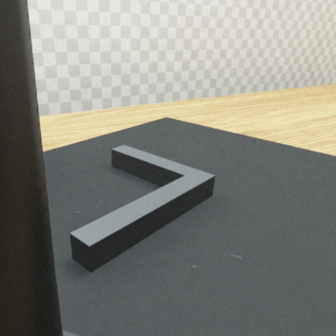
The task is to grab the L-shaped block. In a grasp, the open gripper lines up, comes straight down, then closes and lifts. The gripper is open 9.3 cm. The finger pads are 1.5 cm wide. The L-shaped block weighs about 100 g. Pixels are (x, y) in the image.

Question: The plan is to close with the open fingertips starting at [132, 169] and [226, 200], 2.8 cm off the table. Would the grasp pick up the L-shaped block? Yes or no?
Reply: No
